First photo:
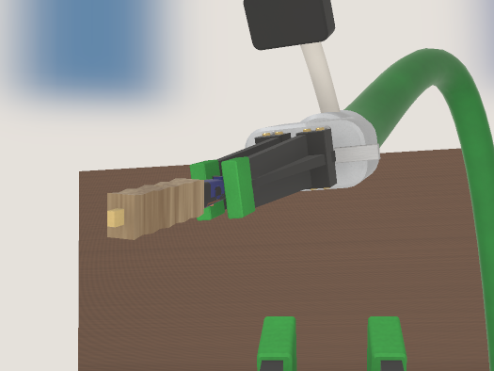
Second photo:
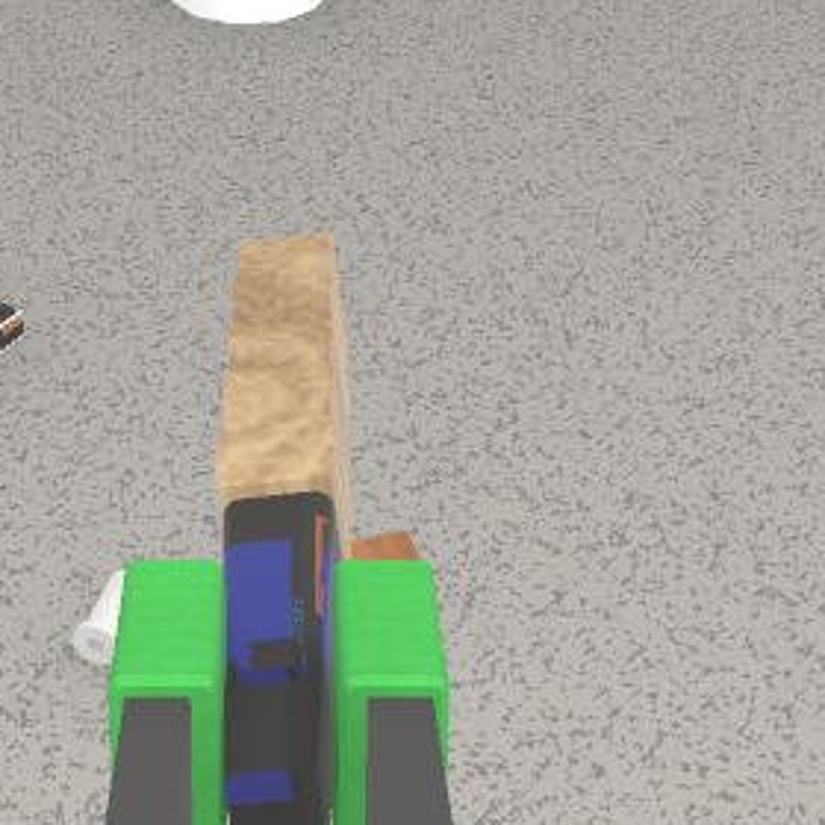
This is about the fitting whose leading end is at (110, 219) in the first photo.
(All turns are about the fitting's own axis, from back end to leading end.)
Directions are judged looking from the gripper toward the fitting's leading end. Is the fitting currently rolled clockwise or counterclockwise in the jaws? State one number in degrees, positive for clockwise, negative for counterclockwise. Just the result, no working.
-8

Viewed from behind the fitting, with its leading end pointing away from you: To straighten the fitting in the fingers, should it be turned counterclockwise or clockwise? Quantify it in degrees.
8° clockwise

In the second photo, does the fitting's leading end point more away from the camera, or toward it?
Away
